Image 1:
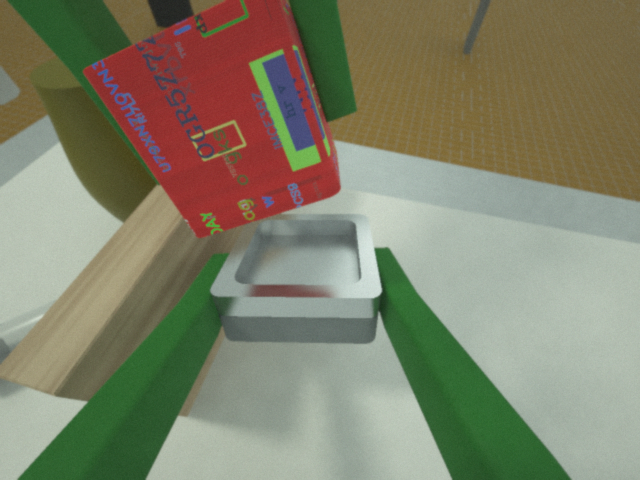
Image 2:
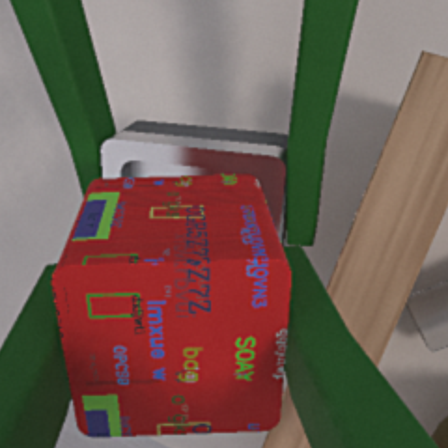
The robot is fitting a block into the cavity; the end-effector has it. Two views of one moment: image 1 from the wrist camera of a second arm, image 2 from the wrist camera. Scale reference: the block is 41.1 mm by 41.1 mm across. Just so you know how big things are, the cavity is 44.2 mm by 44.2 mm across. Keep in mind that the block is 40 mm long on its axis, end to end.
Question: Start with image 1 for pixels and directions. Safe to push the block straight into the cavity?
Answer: Not yet. Tilt the block's rear end 17° to the right and 4° nearer to the camera, pivoting on its leading end. Move the block 7.2 mm to the right and 8.6 mm further from the camera. Then push it straight in.

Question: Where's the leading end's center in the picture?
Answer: (275, 188)

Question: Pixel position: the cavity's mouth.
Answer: (302, 247)

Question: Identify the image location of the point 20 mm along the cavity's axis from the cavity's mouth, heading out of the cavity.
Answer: (299, 200)

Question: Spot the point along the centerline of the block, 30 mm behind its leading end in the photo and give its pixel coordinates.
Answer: (227, 82)

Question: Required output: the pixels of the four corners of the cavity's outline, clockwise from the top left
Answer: (260, 220), (355, 220), (362, 285), (230, 284)

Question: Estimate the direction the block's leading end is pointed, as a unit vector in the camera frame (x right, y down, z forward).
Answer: [0.32, 0.80, 0.51]

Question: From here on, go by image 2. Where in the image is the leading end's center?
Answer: (176, 251)

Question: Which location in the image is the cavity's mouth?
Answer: (188, 233)

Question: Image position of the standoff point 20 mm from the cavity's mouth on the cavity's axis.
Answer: (167, 264)

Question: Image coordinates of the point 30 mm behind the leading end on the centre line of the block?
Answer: (176, 325)

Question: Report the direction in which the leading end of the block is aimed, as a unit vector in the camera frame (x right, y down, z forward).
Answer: [-0.03, -0.47, 0.88]

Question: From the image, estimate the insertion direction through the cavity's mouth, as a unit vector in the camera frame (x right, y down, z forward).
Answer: [0.27, -0.44, 0.86]

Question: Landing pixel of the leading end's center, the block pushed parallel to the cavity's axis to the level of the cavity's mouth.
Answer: (206, 207)

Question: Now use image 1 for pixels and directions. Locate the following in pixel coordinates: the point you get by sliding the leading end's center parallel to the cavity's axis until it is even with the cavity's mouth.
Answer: (285, 261)
